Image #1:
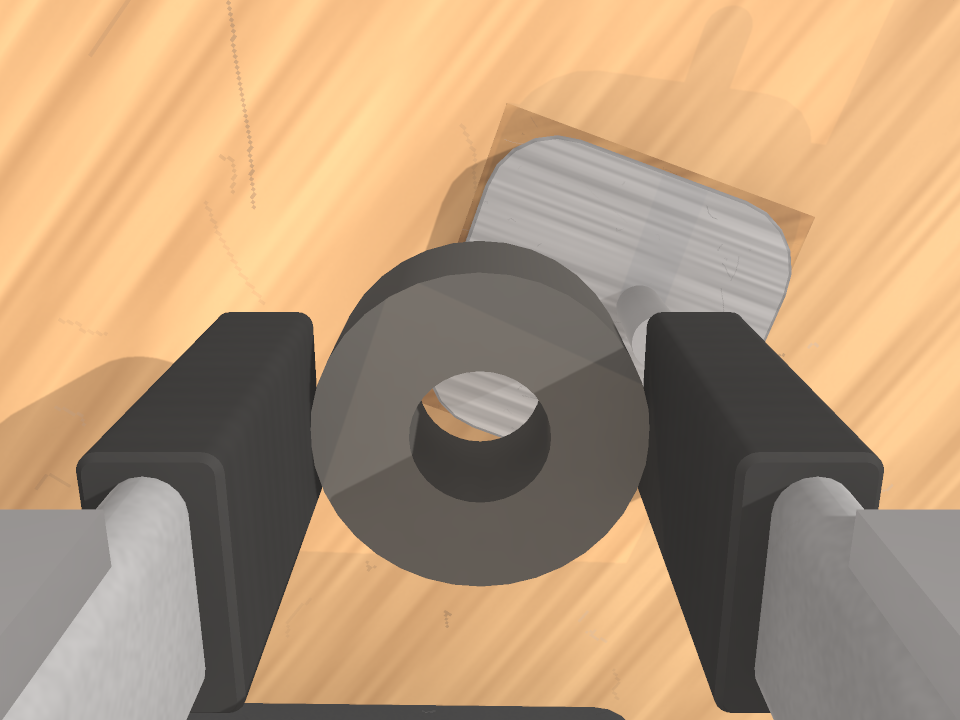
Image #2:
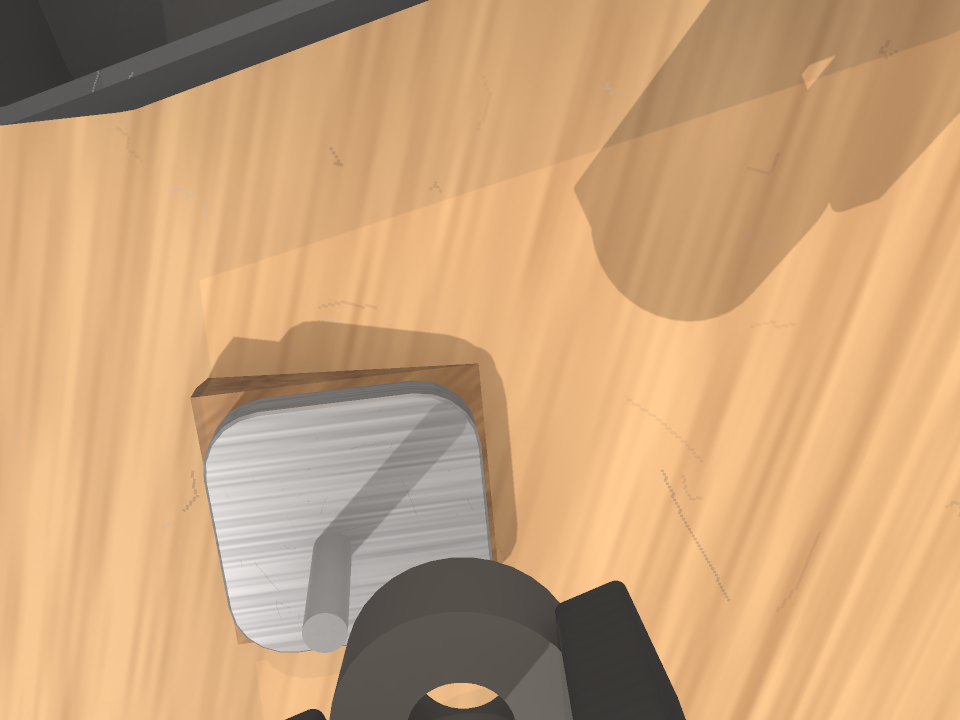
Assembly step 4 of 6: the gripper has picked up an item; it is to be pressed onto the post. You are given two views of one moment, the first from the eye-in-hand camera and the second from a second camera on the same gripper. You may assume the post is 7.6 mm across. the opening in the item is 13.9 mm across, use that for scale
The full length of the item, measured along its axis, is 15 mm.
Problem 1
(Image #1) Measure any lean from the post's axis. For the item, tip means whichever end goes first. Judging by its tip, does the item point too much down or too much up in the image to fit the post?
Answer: up
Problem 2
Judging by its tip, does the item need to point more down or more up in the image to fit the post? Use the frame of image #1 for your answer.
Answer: down
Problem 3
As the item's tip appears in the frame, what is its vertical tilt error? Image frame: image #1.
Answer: Tip tilted up
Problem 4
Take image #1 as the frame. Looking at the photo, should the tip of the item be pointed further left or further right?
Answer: It should be pointed further right.
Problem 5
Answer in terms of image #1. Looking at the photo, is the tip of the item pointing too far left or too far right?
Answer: It's pointing too far left.
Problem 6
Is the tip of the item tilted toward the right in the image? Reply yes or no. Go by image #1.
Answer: no
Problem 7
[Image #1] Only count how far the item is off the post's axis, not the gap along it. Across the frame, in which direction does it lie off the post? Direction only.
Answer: left
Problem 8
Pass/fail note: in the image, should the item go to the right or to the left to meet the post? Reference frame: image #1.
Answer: To the right
